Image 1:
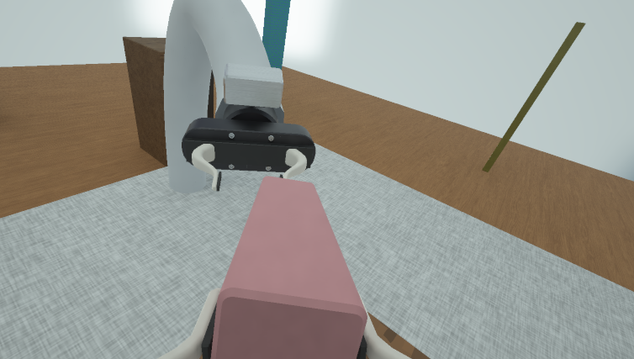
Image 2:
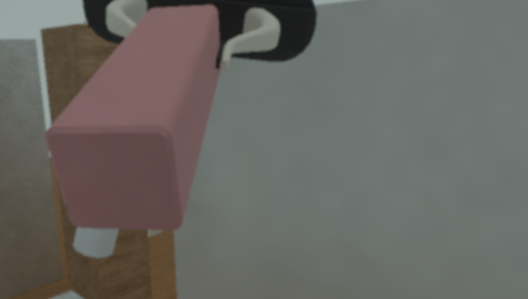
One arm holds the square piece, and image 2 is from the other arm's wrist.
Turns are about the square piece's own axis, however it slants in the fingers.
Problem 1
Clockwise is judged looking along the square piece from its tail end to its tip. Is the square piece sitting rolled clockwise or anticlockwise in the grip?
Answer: Clockwise

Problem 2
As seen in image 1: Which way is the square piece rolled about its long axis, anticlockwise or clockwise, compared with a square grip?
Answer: Clockwise
